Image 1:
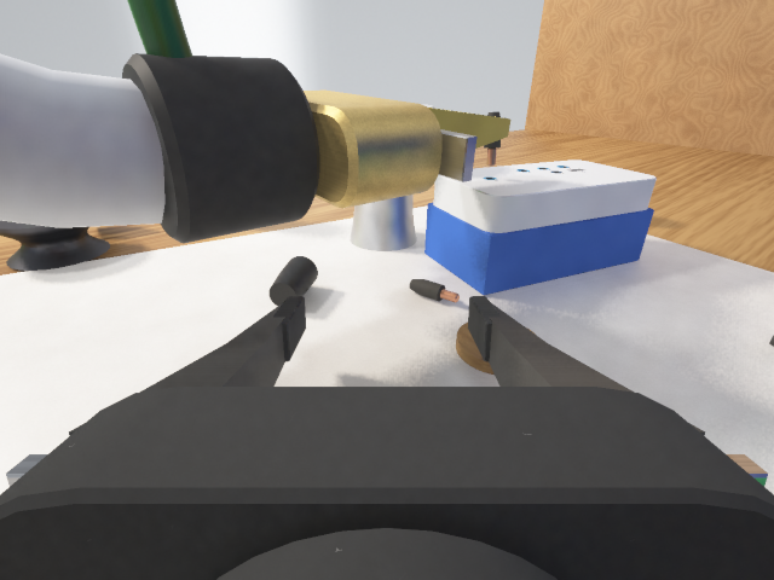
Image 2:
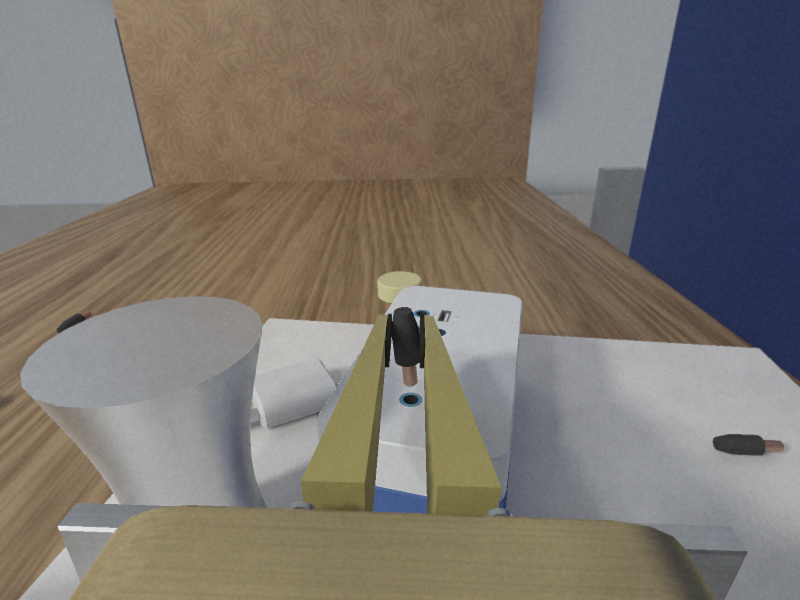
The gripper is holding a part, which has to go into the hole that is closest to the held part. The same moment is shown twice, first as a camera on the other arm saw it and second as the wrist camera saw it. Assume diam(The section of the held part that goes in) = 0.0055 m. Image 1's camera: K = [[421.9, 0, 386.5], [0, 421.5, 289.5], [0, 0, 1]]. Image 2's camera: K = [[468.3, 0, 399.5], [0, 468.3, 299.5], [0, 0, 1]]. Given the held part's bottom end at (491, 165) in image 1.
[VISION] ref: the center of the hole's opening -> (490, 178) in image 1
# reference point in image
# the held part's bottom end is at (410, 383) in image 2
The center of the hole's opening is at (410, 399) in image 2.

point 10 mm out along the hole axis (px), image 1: (492, 162)
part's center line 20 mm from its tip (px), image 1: (492, 132)
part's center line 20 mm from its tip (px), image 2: (405, 338)
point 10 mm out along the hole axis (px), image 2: (410, 378)
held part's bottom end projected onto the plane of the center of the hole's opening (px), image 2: (411, 400)
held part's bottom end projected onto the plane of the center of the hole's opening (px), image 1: (489, 178)

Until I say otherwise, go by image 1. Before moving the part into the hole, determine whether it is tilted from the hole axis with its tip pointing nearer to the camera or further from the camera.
nearer

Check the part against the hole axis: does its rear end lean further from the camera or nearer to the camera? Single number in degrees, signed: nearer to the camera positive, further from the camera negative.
-3.0

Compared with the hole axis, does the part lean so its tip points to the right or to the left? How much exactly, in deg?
4.1 degrees right

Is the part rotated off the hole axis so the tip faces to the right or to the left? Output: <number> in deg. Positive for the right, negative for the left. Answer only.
4.1

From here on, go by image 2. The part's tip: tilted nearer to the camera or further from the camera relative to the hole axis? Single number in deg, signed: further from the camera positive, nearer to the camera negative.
0.0
